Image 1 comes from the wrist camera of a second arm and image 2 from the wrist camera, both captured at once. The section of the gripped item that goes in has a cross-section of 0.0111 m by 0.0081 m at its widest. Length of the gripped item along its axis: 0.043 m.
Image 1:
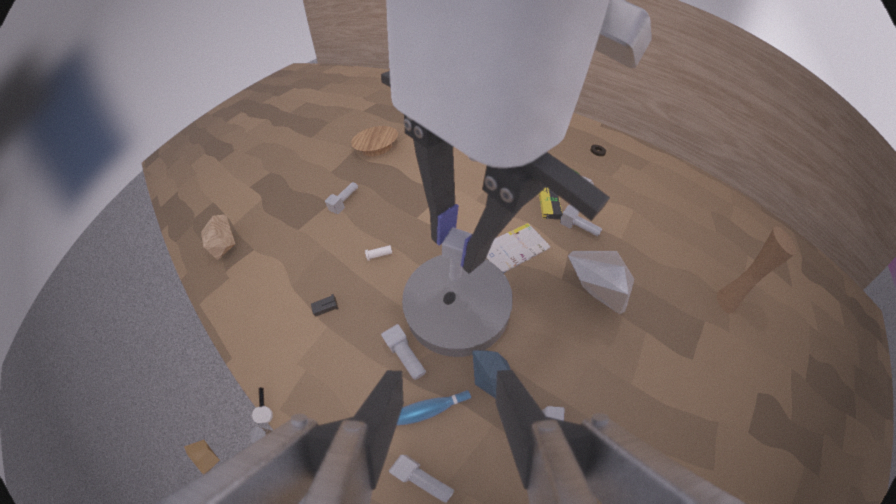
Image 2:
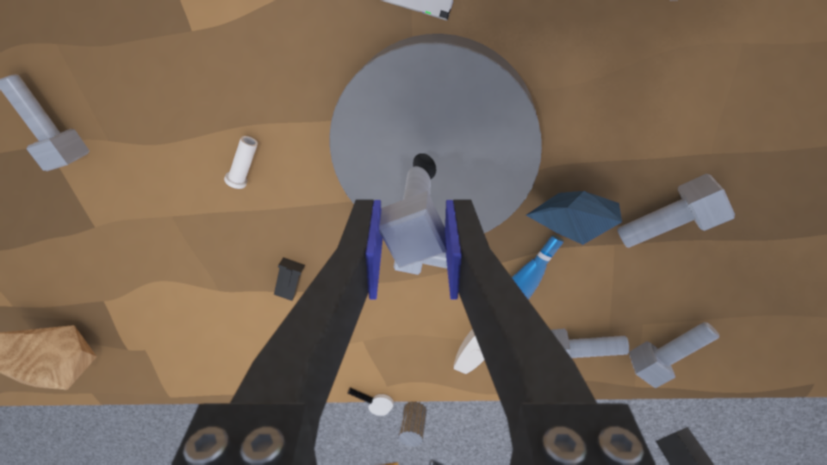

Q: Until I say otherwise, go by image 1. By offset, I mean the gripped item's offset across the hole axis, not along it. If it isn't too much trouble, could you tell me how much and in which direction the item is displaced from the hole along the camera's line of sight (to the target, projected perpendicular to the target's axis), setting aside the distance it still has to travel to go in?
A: 3.6 mm away from the camera

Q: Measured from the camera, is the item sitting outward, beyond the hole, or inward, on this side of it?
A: Outward

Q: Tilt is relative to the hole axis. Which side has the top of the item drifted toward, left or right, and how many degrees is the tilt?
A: Right, 4°

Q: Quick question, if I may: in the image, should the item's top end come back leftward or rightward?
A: It should come back 4° leftward.

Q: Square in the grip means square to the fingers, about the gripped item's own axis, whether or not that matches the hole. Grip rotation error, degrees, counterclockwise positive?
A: +24°

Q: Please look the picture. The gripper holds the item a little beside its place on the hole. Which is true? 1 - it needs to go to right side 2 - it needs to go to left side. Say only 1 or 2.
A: 2

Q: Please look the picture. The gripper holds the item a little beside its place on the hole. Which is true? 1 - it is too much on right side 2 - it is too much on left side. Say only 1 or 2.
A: 1

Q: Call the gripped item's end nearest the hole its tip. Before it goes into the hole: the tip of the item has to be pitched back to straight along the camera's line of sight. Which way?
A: Toward the lens
